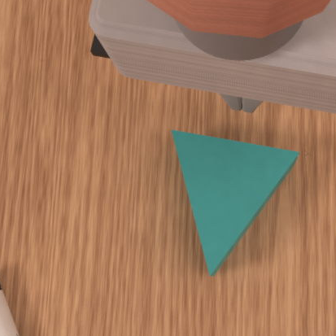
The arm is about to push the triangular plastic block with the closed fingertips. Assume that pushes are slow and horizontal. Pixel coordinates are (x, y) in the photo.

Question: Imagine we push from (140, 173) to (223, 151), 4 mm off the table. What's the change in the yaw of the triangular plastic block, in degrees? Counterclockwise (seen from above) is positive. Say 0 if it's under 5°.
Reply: -46
